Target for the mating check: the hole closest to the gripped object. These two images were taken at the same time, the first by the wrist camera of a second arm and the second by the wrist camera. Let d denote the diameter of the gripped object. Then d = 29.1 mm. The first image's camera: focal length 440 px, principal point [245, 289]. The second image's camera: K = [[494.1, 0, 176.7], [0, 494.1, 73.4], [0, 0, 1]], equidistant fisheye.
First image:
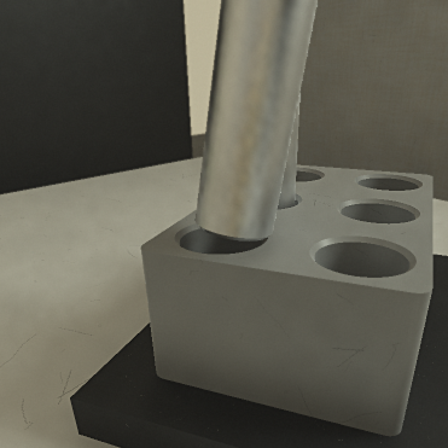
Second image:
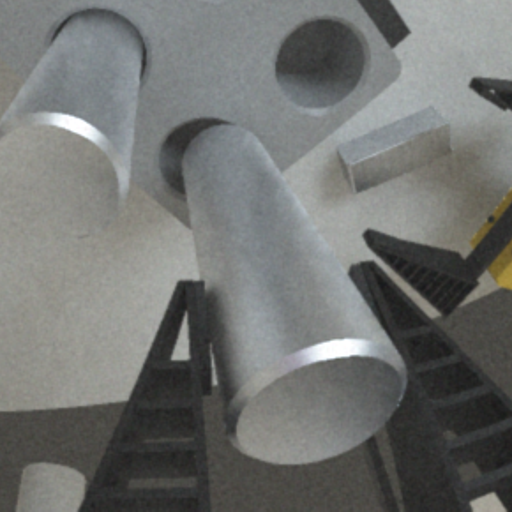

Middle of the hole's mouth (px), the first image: [221, 235]
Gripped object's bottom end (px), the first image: [233, 229]
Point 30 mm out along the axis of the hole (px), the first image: [218, 156]
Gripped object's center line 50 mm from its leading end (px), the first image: [256, 82]
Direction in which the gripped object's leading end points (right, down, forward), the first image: [-0.16, 0.90, 0.40]
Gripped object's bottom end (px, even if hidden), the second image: [223, 163]
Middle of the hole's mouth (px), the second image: [204, 163]
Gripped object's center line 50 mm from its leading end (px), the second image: [250, 231]
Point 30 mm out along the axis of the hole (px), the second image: [212, 213]
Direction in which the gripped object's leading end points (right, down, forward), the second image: [-0.05, -0.18, 0.98]
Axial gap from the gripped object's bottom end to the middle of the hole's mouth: 4.4 mm
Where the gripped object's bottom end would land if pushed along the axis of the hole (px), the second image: [222, 157]
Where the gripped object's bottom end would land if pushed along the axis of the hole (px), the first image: [233, 240]

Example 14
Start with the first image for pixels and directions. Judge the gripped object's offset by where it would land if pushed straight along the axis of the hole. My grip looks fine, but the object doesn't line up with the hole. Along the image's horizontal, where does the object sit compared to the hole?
To the right of it.

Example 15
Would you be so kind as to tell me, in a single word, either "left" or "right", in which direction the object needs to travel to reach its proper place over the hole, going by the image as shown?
left

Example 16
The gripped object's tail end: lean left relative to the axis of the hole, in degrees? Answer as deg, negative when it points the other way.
-10

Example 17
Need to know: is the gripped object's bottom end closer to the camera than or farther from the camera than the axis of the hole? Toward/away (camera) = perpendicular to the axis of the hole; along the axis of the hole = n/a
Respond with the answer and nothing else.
Closer

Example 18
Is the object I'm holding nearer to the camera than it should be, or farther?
It's nearer than it should be.

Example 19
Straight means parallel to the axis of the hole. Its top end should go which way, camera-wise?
Toward the camera.

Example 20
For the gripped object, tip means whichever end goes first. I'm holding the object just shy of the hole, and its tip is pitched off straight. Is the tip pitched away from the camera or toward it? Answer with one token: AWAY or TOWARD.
TOWARD

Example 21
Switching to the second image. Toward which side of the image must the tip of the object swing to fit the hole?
Right

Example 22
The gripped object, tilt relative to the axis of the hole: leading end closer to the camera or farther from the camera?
Farther
